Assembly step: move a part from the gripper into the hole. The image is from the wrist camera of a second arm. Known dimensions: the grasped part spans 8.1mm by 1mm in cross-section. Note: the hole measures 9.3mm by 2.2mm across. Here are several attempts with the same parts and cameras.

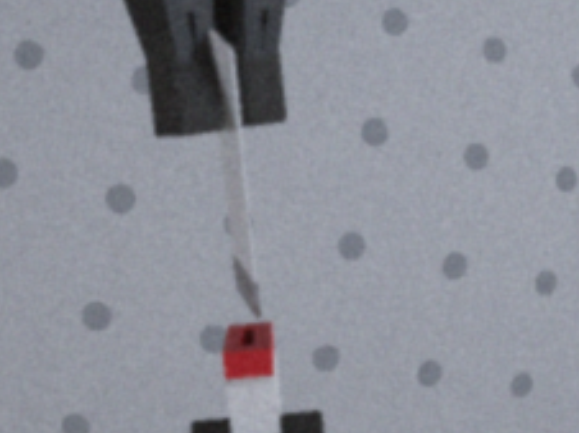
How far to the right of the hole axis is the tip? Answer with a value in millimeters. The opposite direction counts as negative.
0.8
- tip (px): (248, 303)
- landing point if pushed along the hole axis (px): (251, 327)

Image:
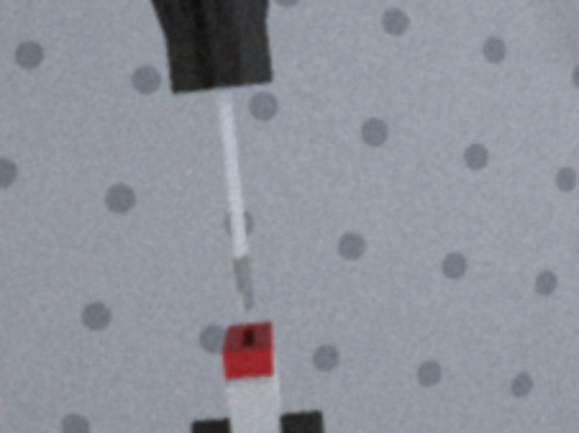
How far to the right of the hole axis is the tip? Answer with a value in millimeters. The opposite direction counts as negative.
0.3
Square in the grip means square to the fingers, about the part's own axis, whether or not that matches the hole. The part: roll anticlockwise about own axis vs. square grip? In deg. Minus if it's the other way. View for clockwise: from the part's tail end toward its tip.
28
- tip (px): (247, 310)
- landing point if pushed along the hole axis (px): (249, 332)

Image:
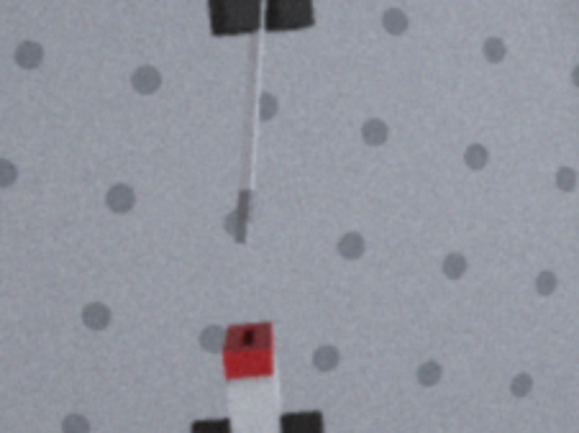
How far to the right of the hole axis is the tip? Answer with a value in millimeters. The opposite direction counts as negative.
0.9
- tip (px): (242, 243)
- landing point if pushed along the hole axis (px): (251, 320)

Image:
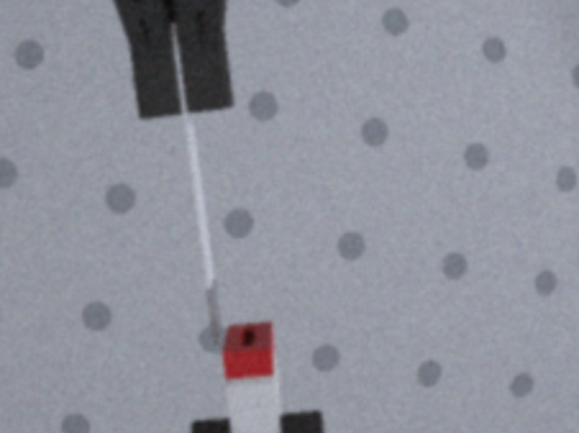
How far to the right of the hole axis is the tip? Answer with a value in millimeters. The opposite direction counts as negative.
-5.5
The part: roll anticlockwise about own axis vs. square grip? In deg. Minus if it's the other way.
0
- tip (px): (217, 335)
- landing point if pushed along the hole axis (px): (217, 336)

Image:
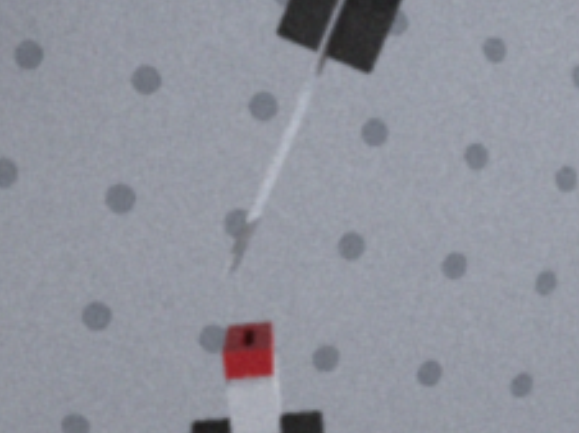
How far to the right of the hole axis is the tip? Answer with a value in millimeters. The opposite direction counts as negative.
-1.9
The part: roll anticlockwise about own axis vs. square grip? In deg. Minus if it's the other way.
-10
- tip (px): (230, 270)
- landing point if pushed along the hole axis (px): (238, 338)

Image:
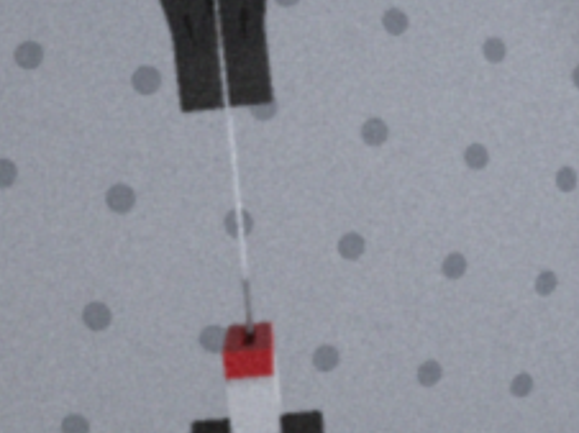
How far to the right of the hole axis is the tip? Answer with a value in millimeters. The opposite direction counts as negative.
0.6
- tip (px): (250, 326)
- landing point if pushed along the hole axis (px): (250, 328)

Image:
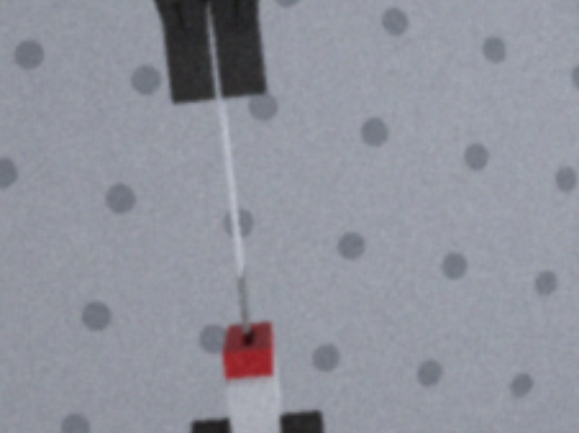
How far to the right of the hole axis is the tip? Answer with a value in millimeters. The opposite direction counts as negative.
0.0
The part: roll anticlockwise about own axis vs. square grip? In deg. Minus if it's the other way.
0
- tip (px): (247, 325)
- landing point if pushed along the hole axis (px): (248, 336)

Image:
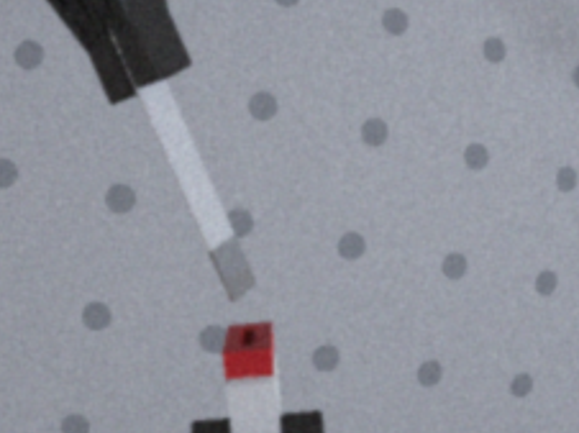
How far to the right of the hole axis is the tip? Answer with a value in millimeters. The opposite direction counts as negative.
0.2
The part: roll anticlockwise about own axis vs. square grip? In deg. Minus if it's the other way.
16
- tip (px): (244, 292)
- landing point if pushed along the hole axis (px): (248, 332)
